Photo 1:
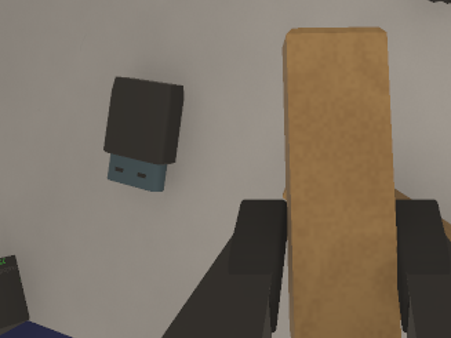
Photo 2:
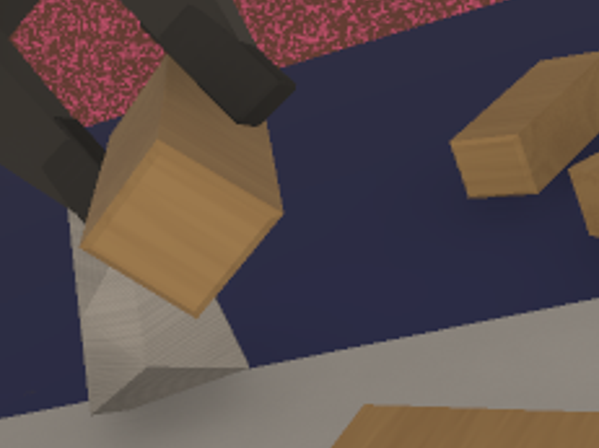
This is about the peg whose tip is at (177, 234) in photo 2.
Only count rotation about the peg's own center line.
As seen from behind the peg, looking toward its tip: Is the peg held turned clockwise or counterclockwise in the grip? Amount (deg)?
clockwise, 8°
